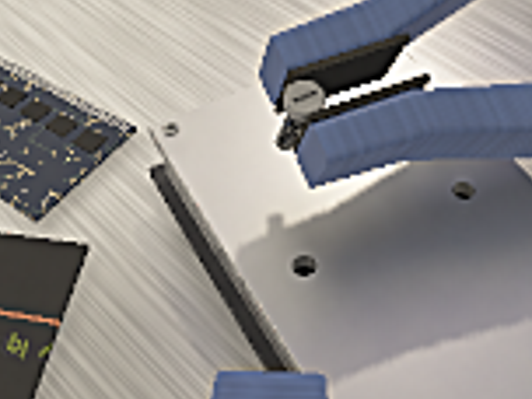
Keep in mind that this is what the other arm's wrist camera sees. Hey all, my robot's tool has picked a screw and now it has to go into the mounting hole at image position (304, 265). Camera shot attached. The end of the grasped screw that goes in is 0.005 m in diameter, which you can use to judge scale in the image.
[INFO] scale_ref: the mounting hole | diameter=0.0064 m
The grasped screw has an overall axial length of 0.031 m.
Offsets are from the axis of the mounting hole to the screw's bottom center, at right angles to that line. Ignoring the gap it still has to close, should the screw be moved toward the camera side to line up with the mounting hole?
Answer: Yes
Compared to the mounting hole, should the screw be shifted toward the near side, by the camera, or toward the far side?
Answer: Toward the near side, 30 mm.
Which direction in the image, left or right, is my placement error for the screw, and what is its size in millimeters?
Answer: Left, 4 mm
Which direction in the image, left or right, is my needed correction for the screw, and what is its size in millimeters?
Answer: Right, 4 mm
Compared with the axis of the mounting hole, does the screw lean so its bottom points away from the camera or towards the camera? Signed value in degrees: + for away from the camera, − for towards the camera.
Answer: 25
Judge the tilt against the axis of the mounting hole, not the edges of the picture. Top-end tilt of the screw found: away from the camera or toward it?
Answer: The top end is tilted 25° toward the camera.
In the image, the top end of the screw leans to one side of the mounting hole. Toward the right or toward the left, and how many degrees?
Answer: Toward the right, 10°
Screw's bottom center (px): (284, 142)
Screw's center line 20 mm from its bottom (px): (297, 114)
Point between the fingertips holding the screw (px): (291, 114)
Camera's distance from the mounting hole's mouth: 20.1 cm
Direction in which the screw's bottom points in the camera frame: [-0.16, 0.27, 0.95]
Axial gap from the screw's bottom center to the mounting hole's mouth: 14 mm
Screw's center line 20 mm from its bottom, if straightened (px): (282, 85)
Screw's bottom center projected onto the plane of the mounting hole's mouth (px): (285, 177)
